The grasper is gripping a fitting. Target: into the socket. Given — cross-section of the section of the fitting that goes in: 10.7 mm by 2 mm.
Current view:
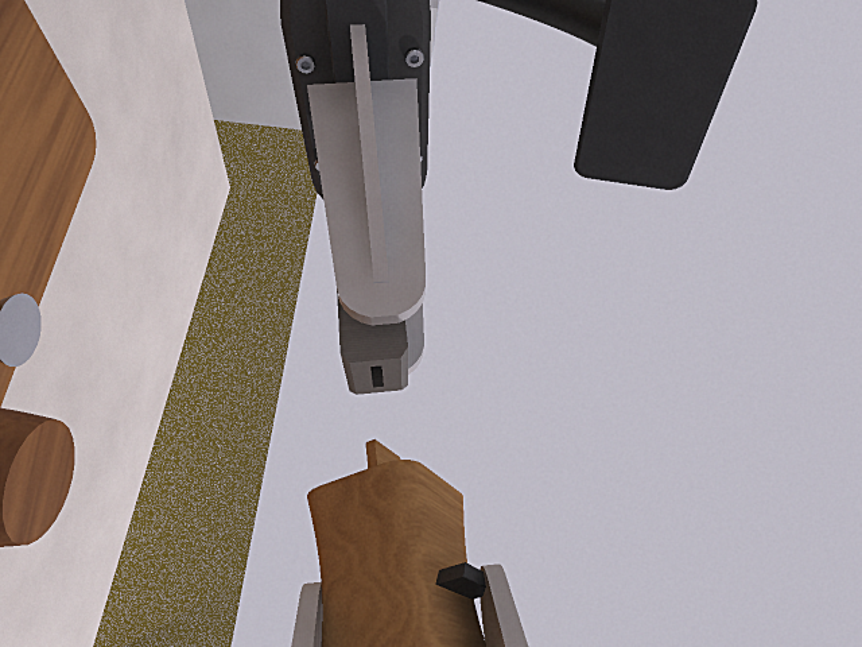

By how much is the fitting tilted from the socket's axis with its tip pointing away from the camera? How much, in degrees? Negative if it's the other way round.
+10
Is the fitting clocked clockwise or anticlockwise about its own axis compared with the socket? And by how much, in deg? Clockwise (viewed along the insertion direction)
Anticlockwise, 26°
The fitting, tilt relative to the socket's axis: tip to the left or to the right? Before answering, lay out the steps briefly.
Tip at (383, 449)
30 mm back along its center line: (403, 618)
If it were straight, that would be at (397, 622)
The difference has a component of 5.8 px to the right
At about 6.03 px/mm, that's 5.8 / 6.03 = 1.0 mm
Its rear end leans asin(1.0 / 30) = 2° that way, so its tip points to the left
So: Left
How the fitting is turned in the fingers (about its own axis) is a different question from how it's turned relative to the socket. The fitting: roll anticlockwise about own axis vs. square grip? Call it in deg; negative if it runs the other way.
+26
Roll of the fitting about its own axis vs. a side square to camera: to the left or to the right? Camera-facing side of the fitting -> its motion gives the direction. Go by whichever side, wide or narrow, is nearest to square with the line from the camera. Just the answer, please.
Left
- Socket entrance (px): (377, 376)
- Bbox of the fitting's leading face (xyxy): [366, 438, 399, 459]
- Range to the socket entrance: 12.1 cm
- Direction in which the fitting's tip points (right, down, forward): [-0.15, -0.77, 0.62]
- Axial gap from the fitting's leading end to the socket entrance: 15.4 mm
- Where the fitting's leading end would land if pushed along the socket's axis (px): (377, 376)
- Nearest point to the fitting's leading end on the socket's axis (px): (383, 449)
